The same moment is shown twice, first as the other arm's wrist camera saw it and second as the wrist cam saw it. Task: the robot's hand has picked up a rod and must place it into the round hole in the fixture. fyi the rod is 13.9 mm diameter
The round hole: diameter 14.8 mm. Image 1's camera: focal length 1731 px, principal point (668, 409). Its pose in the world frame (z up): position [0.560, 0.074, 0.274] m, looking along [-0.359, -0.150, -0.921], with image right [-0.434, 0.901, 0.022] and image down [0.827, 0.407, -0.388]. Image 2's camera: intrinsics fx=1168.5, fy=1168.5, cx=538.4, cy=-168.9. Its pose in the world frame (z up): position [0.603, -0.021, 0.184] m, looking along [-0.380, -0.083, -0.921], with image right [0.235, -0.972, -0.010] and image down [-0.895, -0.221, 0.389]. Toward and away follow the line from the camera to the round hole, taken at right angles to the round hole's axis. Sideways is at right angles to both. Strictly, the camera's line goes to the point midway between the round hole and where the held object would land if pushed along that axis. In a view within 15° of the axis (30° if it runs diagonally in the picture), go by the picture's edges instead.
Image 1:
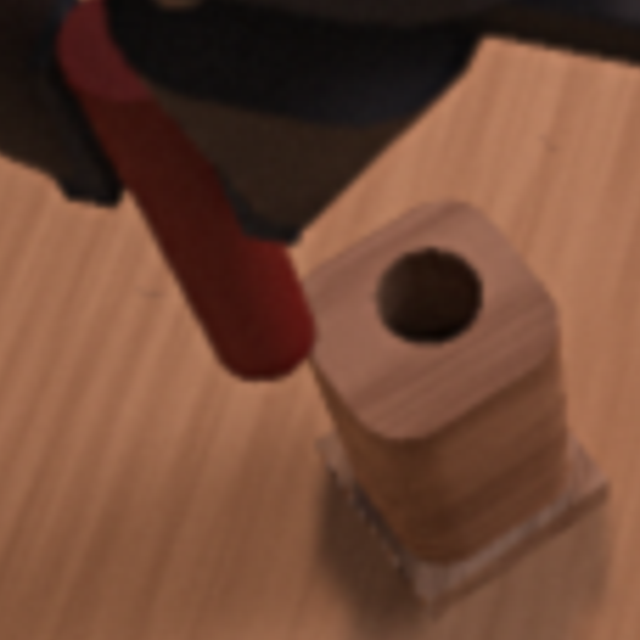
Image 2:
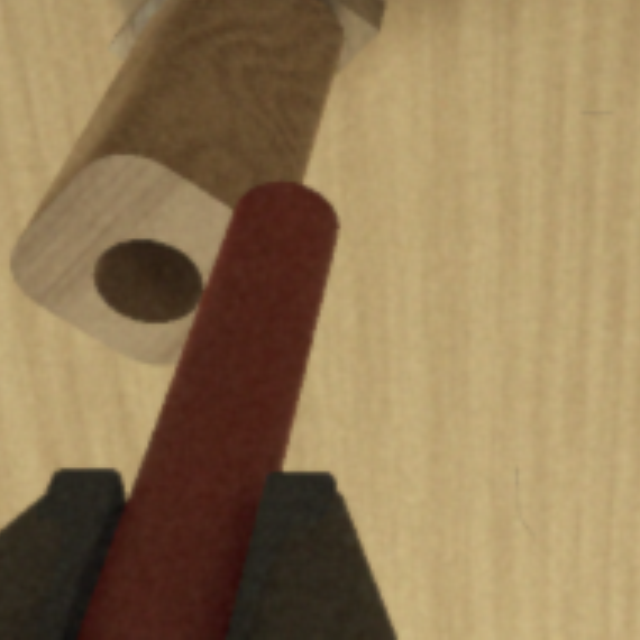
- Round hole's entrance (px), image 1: (429, 296)
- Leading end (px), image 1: (264, 335)
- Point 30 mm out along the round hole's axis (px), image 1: (402, 183)
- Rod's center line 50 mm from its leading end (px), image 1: (173, 134)
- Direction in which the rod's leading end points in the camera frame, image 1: [-0.02, 0.39, 0.92]
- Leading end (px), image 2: (286, 224)
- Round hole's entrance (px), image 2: (148, 282)
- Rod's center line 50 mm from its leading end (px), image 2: (169, 609)
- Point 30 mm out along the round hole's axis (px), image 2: (62, 483)
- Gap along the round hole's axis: 0.9 mm
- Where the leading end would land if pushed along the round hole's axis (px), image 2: (287, 219)
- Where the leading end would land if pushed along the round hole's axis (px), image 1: (265, 338)
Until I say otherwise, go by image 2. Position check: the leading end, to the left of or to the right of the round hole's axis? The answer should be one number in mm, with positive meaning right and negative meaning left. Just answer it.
14.3
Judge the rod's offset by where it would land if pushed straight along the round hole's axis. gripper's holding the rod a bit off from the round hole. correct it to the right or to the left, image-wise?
to the left
